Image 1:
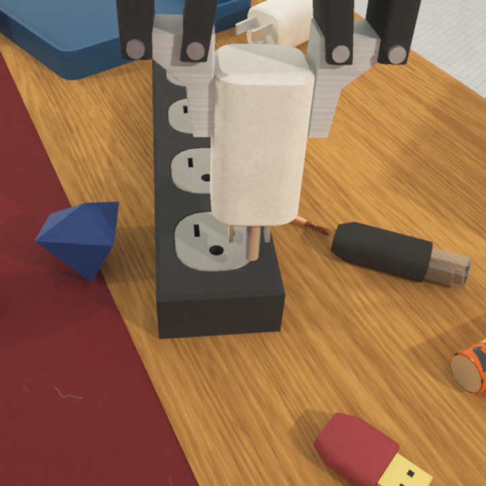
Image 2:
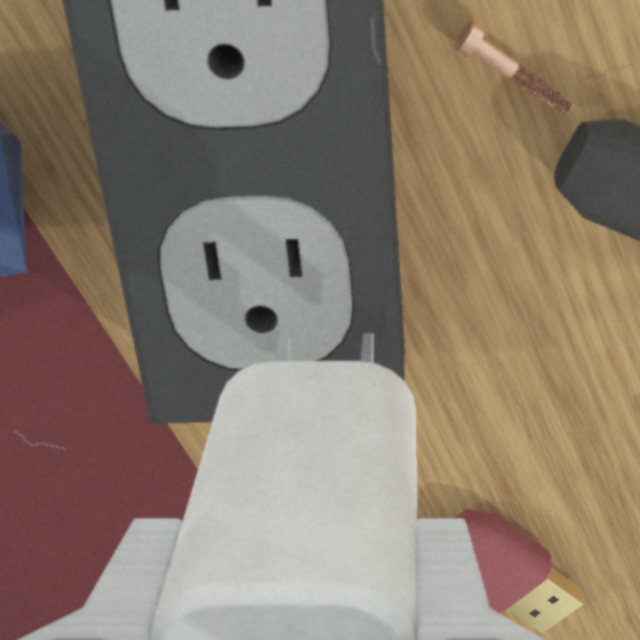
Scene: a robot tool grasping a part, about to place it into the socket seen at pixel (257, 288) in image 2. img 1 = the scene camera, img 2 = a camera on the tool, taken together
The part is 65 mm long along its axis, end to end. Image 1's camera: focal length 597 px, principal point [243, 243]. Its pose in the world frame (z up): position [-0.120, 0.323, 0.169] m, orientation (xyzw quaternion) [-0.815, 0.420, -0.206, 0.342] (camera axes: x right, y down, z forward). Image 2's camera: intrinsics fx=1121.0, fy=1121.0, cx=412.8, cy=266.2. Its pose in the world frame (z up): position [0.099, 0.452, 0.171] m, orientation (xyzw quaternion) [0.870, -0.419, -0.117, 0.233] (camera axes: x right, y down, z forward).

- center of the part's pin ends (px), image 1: [249, 246]
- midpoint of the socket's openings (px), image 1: [215, 239]
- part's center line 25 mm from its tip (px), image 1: [254, 184]
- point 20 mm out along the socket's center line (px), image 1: [216, 196]
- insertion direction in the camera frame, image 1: [-0.05, 0.73, 0.68]
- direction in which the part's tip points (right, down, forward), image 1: [-0.05, 0.79, 0.61]
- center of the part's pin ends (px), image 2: [328, 379]
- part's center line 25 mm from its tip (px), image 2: [315, 472]
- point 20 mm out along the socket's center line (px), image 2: [238, 361]
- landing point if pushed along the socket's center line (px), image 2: [331, 352]
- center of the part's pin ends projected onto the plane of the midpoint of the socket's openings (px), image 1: [248, 262]
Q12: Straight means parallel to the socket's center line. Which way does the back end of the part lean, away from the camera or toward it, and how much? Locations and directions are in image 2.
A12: Toward the camera, 5.6 degrees.
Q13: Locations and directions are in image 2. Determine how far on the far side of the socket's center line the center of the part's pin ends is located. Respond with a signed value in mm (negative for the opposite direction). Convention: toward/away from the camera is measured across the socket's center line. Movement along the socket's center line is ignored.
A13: 10
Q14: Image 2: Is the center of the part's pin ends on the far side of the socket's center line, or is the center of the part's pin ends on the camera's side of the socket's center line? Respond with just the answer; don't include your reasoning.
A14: far side
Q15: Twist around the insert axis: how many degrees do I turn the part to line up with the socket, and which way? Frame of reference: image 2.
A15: 2.7°, counterclockwise
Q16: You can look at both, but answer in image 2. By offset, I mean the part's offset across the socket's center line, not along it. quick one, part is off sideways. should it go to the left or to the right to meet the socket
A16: to the left
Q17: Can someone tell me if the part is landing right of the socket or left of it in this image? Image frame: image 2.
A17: It's landing right of it.
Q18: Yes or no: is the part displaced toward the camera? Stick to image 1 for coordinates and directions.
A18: Yes
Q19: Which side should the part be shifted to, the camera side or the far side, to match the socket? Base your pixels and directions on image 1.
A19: The far side, 11 mm.
